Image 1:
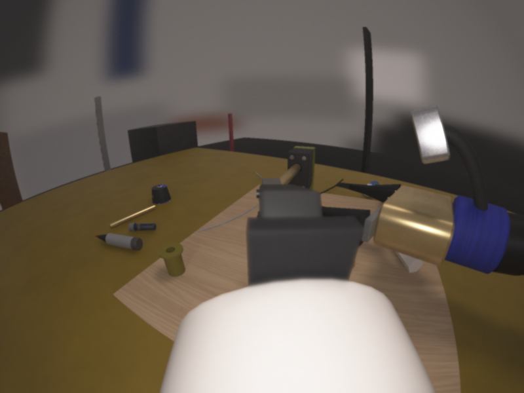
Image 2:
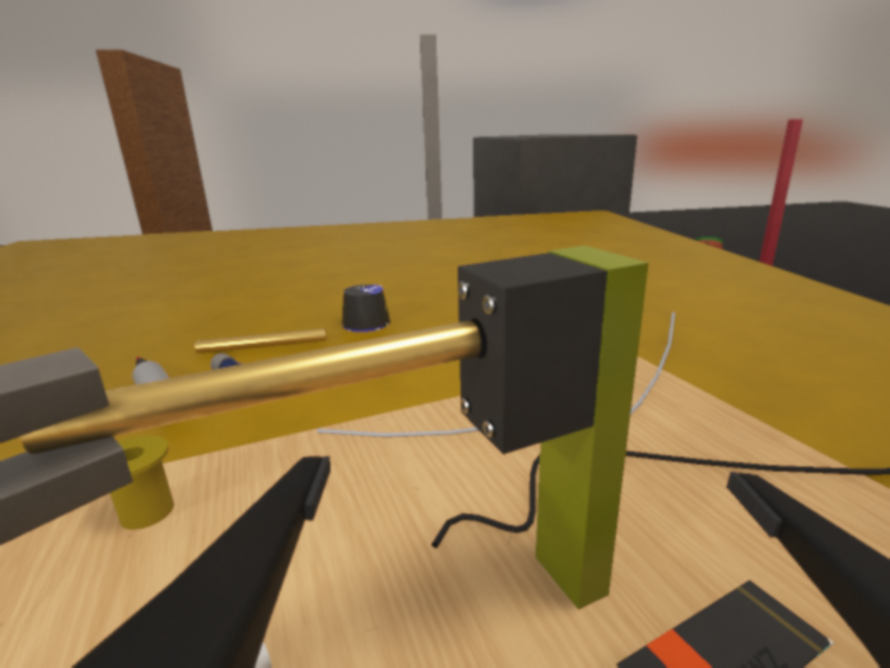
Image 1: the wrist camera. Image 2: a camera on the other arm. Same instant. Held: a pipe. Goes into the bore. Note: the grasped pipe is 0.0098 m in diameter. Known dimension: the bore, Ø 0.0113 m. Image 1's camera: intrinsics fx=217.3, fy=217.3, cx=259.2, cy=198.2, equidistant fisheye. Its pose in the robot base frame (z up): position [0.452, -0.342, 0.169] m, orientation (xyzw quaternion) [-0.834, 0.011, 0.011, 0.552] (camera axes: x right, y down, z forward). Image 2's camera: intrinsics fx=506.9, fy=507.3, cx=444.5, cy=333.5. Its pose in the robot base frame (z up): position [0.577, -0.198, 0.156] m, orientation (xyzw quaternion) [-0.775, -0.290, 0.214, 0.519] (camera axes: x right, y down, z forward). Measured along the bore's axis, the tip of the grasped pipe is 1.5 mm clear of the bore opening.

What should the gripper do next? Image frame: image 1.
It's lined up and straight, so push it straight in.
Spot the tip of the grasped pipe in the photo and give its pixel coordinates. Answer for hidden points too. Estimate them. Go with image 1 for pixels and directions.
(296, 167)
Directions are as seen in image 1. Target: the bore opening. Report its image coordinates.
(297, 167)
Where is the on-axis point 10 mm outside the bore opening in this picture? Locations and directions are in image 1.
(295, 169)
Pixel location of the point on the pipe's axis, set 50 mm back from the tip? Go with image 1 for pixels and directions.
(283, 180)
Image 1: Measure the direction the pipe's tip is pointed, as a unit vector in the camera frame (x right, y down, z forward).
[0.40, -0.37, 0.84]
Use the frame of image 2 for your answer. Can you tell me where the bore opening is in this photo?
(477, 338)
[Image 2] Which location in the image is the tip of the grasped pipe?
(472, 338)
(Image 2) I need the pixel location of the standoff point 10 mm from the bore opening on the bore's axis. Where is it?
(444, 345)
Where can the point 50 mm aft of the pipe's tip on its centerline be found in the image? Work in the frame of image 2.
(282, 377)
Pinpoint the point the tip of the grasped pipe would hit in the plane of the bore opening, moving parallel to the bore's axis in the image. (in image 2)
(477, 337)
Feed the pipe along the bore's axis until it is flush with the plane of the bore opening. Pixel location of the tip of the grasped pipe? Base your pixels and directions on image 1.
(297, 167)
